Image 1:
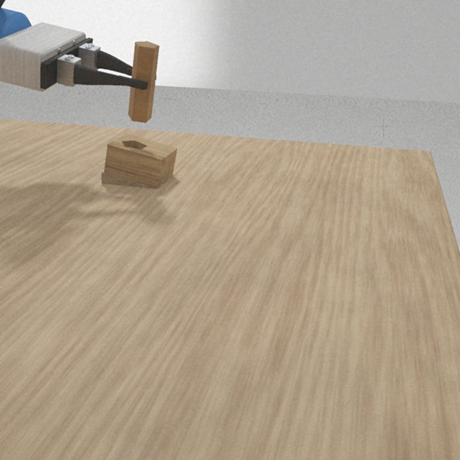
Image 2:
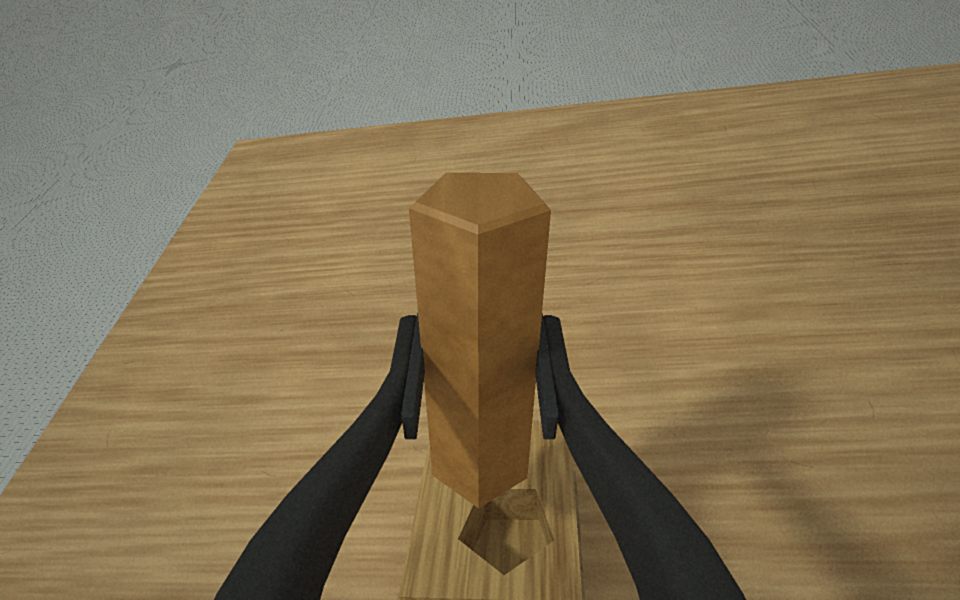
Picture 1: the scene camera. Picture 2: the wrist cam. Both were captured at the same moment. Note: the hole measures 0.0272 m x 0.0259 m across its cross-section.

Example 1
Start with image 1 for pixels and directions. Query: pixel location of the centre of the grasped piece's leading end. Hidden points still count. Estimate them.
[139, 118]
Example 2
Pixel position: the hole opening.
[134, 144]
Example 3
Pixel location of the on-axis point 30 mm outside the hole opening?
[138, 116]
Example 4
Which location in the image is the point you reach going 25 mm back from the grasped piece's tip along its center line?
[141, 95]
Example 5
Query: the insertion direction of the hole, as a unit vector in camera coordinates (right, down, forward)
[-0.21, 0.88, 0.42]
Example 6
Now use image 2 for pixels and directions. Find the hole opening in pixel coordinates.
[506, 524]
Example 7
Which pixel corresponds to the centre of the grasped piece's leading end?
[480, 466]
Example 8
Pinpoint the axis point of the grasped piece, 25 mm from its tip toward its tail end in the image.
[480, 398]
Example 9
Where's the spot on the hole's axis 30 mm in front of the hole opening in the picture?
[495, 459]
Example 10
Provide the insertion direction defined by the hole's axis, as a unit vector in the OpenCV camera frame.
[0.12, 0.80, 0.58]
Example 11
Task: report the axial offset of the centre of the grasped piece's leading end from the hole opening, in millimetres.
27
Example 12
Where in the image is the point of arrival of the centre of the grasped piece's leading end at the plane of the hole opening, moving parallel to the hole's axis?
[491, 524]
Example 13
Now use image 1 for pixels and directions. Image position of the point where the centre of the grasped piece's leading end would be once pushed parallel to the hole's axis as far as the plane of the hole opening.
[135, 143]
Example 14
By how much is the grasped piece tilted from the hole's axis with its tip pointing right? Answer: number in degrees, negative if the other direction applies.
2
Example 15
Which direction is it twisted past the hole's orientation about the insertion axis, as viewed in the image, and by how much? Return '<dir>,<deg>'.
counterclockwise,3
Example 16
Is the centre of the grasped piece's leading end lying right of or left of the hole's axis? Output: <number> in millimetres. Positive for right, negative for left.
1
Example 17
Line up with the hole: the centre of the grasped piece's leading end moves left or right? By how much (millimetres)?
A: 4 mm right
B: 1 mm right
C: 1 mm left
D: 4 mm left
C
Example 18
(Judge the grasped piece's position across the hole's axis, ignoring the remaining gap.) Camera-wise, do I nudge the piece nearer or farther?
nearer
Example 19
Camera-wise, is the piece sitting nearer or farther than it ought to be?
farther
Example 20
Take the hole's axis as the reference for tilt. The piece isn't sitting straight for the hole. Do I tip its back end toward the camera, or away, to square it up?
Away
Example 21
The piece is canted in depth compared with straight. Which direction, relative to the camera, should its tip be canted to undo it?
Toward the camera
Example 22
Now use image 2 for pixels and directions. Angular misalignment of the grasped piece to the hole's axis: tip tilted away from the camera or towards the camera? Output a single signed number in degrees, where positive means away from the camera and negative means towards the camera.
1
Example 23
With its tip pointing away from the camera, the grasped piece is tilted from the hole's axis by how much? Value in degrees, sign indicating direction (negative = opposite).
1
